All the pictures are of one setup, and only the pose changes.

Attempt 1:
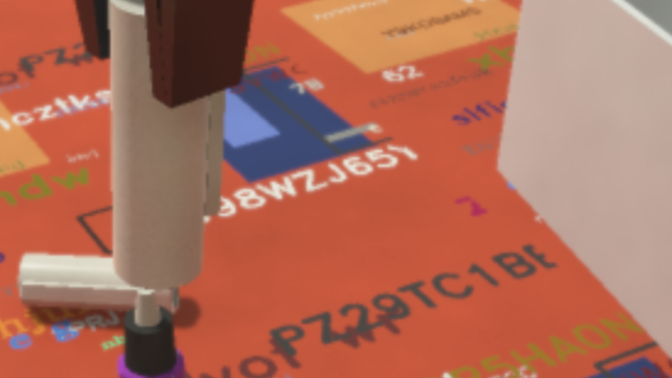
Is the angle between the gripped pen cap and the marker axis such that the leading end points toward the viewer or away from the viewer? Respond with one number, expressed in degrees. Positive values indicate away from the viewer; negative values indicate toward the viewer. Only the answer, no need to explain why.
-1
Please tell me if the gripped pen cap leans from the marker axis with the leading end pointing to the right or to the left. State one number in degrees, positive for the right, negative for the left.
-4
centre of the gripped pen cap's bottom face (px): [158, 266]

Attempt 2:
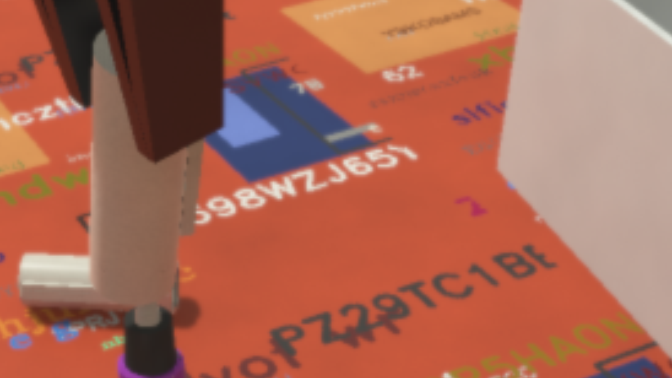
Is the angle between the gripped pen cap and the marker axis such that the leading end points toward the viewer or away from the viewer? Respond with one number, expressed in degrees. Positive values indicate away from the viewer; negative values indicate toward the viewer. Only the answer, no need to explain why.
11
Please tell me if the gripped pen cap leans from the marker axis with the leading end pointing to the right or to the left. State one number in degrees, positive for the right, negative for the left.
-6
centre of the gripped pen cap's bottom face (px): [132, 275]

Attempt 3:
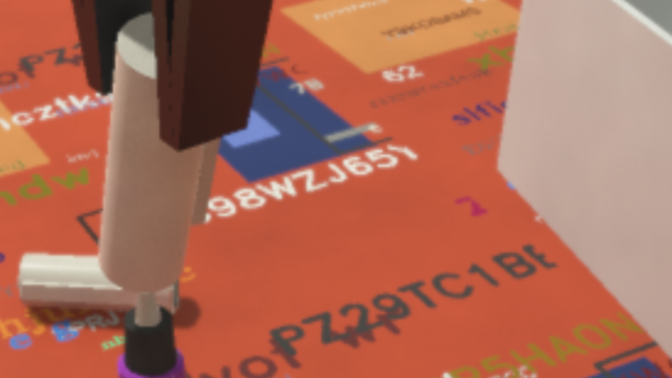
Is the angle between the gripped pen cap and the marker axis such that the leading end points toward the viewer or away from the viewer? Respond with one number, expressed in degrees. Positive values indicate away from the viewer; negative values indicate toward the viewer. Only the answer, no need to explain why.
14
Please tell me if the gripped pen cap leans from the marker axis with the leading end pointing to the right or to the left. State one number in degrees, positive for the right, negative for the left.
-8
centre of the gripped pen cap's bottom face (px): [141, 261]

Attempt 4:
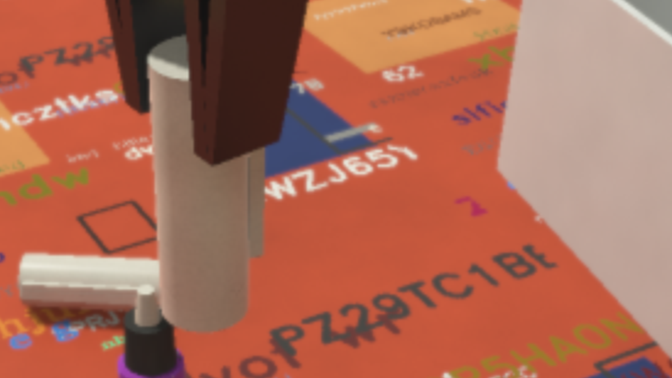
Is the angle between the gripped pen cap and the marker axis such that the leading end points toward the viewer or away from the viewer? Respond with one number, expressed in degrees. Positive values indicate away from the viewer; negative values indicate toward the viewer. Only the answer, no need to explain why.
0
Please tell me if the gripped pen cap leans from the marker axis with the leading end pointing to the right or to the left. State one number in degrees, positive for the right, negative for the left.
0
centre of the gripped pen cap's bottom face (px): [204, 307]

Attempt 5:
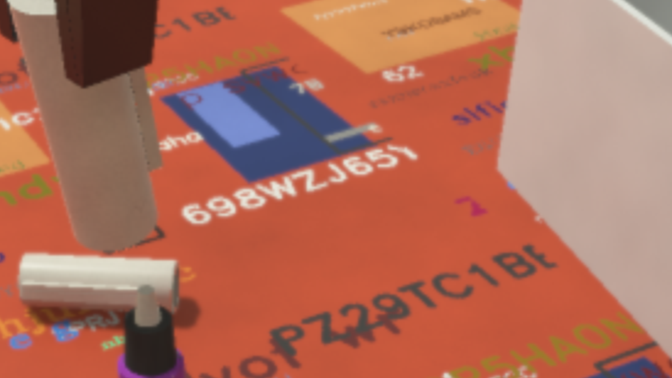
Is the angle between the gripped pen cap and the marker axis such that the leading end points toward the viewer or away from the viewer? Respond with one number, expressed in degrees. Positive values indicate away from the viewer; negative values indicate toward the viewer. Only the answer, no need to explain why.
9
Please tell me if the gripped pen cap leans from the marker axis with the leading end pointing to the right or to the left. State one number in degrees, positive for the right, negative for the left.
7
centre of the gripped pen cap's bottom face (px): [115, 223]
